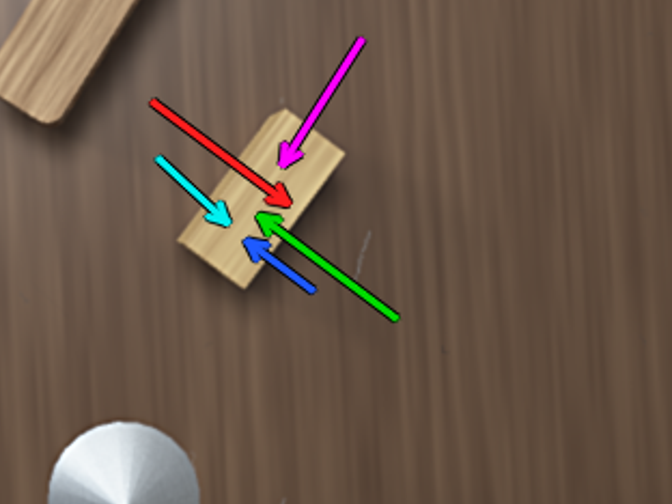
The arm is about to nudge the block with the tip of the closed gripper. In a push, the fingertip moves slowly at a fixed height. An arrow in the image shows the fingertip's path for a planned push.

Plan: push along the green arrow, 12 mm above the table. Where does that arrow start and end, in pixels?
From [395, 318] to [259, 216]

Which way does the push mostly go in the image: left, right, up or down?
left

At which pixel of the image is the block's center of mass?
[257, 198]

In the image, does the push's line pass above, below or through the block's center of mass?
Below it

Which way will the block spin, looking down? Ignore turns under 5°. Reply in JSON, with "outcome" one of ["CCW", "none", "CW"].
{"outcome": "CW"}
